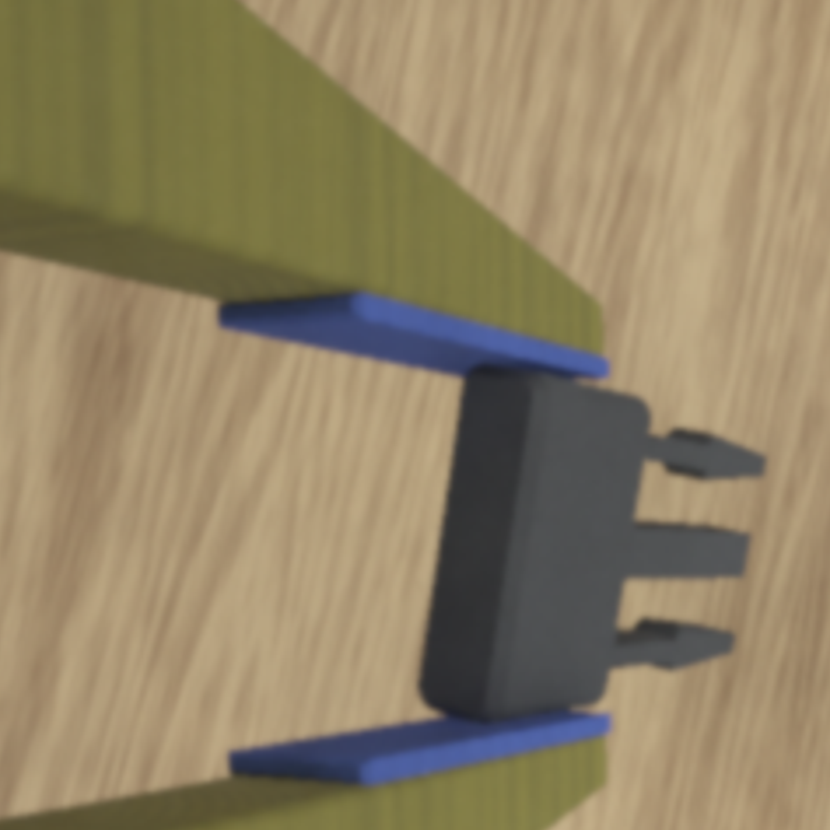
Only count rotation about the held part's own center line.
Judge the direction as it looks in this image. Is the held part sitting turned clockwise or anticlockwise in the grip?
clockwise

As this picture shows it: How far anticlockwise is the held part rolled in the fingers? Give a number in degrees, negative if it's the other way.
-11
